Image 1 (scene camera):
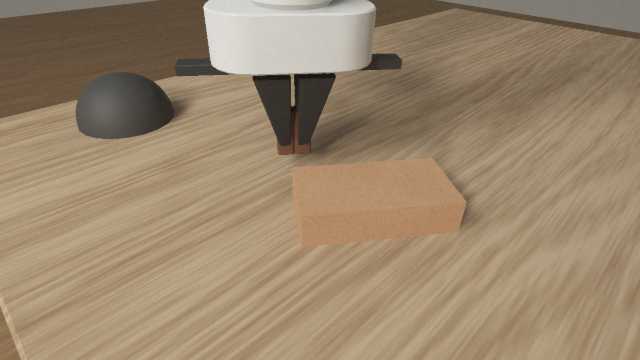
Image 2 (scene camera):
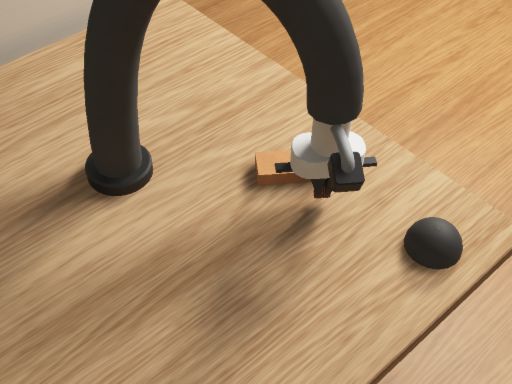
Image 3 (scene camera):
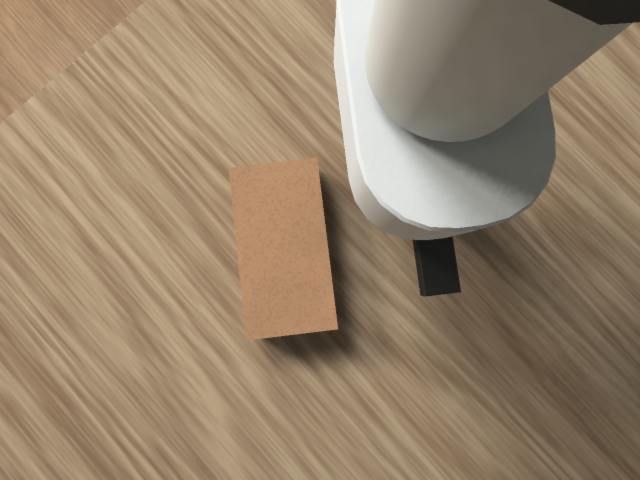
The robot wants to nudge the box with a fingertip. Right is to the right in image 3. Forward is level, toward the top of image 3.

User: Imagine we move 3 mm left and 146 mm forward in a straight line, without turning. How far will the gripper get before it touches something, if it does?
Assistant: All the way
